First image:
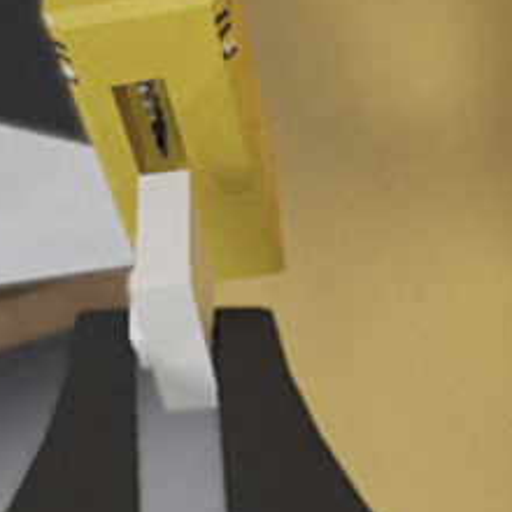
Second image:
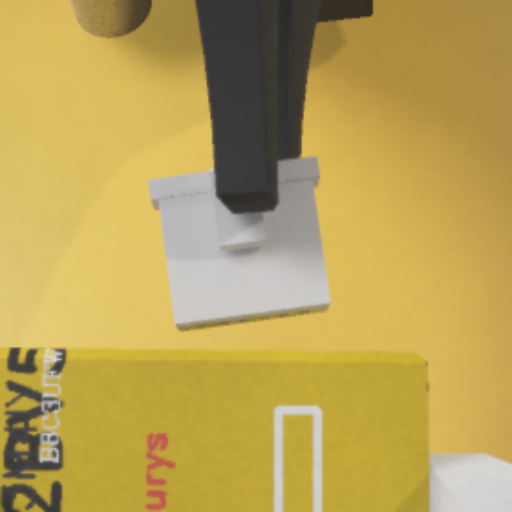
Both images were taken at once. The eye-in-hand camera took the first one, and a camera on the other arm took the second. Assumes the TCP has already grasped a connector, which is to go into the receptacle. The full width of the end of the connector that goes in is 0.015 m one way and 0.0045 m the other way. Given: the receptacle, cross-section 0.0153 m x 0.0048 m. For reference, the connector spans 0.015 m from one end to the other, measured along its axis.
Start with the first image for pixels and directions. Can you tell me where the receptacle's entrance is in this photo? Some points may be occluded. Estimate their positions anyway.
(154, 137)

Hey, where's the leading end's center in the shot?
(178, 228)

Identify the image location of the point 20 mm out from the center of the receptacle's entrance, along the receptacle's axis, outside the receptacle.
(162, 326)

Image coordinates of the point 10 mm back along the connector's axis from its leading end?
(177, 310)

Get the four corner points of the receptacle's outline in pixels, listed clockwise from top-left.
(109, 86), (164, 77), (195, 185), (145, 192)

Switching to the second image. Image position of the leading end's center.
(253, 319)

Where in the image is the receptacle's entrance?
(157, 355)

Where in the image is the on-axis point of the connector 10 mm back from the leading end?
(239, 219)

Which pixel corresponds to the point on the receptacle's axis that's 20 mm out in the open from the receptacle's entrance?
(161, 154)

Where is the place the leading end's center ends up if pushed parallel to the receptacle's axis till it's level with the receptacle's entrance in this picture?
(252, 356)

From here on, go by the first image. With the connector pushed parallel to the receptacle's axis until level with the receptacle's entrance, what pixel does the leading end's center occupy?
(176, 198)

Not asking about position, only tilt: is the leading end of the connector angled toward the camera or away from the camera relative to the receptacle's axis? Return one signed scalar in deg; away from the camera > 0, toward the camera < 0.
+8

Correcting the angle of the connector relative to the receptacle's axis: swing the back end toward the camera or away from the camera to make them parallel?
Away

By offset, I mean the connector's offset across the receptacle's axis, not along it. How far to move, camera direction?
9.0 mm toward the camera.

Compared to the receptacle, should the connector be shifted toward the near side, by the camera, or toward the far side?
Toward the near side, 9.0 mm.

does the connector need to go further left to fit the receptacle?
yes

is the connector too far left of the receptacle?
no

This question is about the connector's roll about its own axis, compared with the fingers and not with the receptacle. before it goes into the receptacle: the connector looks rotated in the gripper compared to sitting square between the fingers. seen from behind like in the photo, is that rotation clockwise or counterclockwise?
counterclockwise

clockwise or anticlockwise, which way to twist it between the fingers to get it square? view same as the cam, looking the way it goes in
clockwise

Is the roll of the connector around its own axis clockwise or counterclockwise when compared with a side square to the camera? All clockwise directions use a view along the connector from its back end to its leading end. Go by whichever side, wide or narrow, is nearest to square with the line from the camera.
Counterclockwise

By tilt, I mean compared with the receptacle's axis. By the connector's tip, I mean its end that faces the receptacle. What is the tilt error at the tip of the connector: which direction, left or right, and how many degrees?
Right, 3°

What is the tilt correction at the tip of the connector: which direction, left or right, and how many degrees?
Left, 3°

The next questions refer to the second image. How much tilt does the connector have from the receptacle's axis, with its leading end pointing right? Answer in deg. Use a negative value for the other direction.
+8

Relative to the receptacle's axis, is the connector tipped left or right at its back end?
Left
